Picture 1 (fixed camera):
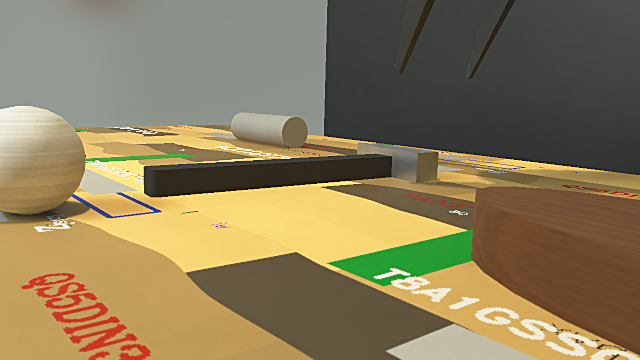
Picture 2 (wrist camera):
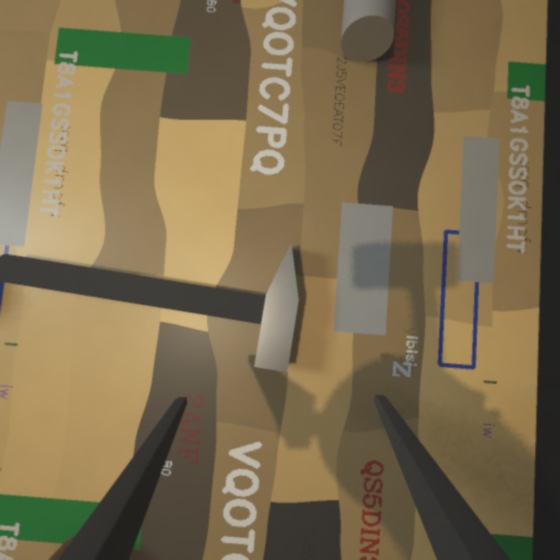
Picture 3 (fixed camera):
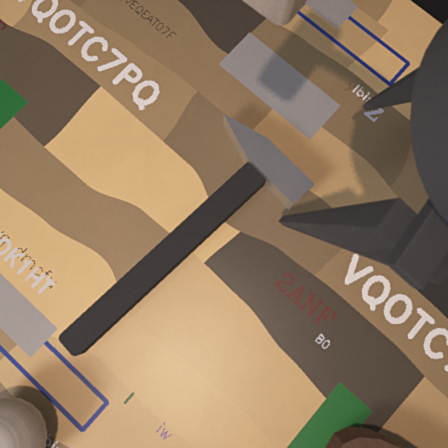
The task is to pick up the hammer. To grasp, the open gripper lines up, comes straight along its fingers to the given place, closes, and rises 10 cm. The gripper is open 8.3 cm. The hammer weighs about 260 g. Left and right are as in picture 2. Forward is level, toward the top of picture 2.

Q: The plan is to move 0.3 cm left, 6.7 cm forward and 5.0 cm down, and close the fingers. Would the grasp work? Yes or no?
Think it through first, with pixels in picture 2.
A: Open fingertips: (210, 263) and (341, 262)
Their height above the table: 2.6 cm
Way in: clear.
Between the pads: nothing. They close 0.4 cm short of it.
Answer: No

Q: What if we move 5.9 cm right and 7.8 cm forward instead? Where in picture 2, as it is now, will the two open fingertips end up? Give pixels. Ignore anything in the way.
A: (319, 227) and (500, 225)

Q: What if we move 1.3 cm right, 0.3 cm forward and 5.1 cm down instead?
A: (234, 364) and (366, 363)

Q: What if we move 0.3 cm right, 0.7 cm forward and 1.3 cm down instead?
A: (201, 374) and (369, 373)

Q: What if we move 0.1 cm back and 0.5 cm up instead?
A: (182, 407) and (378, 405)

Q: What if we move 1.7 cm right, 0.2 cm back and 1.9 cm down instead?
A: (232, 391) and (394, 389)

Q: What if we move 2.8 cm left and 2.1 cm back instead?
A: (122, 448) and (311, 446)

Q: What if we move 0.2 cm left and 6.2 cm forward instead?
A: (185, 261) and (368, 259)
